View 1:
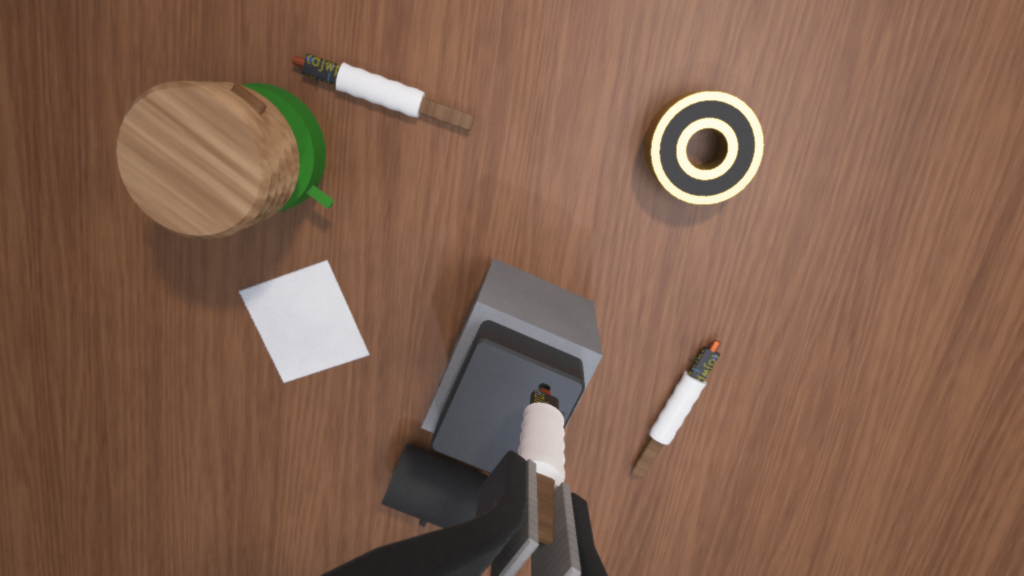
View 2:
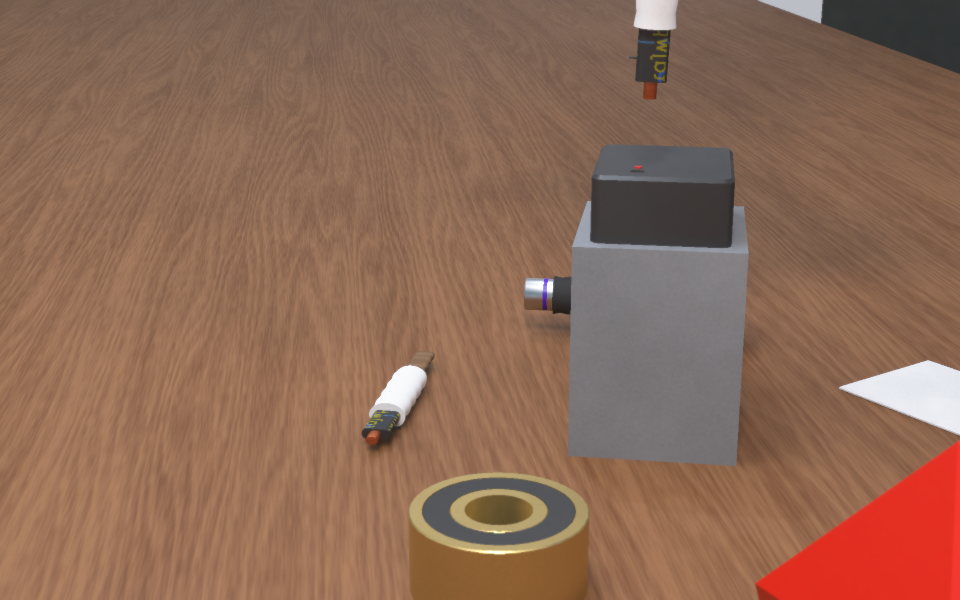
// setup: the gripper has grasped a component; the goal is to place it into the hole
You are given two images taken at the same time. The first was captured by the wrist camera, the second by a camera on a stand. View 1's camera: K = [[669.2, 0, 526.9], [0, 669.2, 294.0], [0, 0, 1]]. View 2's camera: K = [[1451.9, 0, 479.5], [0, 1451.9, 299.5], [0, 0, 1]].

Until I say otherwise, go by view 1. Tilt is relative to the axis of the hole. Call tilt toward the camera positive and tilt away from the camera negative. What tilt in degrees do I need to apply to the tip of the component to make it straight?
+5°

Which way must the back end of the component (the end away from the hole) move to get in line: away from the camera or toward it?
Away from the camera

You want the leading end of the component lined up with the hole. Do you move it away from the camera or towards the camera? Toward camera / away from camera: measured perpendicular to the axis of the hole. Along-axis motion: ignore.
away

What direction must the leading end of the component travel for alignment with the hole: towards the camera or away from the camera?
away

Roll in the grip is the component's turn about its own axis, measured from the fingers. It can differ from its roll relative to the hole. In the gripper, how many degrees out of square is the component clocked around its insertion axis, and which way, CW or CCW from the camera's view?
14° CCW

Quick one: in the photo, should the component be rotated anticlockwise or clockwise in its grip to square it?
It should be rotated clockwise in its grip.

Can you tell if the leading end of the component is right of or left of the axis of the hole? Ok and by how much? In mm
right, 0.3 mm

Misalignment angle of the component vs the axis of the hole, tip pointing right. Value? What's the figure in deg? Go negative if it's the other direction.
0

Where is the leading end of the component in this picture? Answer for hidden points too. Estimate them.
[545, 393]

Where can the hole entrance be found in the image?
[544, 387]

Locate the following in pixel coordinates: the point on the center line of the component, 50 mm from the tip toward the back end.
[540, 473]

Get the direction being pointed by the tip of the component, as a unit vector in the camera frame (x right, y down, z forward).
[0.05, -0.20, 0.98]

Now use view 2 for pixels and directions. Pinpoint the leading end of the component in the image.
[649, 98]

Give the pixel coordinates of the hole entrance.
[637, 171]

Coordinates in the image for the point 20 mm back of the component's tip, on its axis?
[655, 22]

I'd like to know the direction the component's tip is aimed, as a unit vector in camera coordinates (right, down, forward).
[-0.03, 0.92, 0.39]

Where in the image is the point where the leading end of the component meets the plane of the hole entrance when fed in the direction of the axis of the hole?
[646, 177]

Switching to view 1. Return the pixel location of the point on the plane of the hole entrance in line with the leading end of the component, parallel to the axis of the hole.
[546, 364]
